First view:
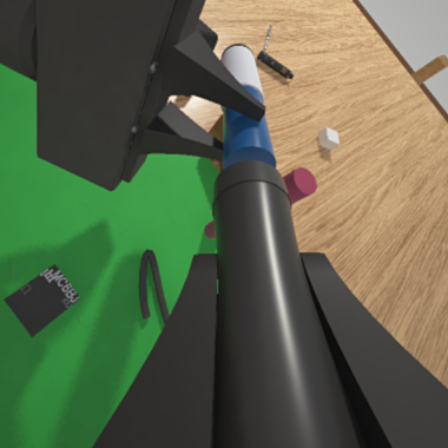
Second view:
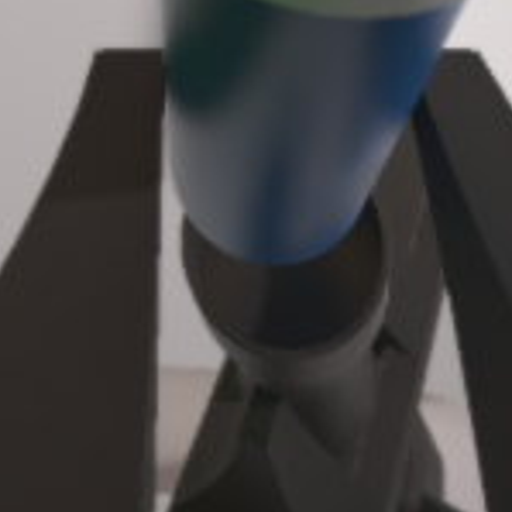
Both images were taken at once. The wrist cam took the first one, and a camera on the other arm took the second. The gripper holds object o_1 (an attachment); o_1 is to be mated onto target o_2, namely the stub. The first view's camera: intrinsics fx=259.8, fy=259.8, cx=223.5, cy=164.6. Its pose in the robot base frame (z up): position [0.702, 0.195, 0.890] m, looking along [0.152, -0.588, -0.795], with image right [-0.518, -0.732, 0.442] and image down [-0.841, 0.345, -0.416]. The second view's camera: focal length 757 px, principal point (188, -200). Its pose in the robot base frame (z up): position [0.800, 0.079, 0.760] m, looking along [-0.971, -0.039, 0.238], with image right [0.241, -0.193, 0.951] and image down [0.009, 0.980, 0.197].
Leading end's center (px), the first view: (248, 190)
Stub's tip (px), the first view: (250, 167)
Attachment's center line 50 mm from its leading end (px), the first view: (266, 322)
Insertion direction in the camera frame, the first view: [-0.01, -0.68, 0.74]
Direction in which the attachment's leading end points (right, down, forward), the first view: [-0.01, -0.55, 0.84]
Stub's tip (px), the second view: (268, 151)
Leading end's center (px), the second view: (283, 233)
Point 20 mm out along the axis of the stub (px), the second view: (257, 204)
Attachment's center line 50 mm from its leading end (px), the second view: (301, 336)
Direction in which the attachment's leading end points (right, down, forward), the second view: [-0.14, -0.74, -0.65]
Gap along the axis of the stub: 18 mm
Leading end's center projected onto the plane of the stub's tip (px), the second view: (297, 187)
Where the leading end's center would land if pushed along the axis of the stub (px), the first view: (245, 159)
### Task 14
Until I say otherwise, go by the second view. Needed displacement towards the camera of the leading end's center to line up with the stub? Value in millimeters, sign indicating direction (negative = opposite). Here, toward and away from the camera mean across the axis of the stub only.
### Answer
-3
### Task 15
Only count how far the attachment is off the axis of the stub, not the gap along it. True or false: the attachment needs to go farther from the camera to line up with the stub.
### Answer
True
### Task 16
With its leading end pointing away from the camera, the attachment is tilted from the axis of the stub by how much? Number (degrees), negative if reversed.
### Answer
1
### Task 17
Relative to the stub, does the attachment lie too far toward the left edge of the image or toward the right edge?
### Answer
It lies too far toward the right edge.
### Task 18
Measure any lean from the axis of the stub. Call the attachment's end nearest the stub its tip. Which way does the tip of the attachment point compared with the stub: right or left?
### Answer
Left
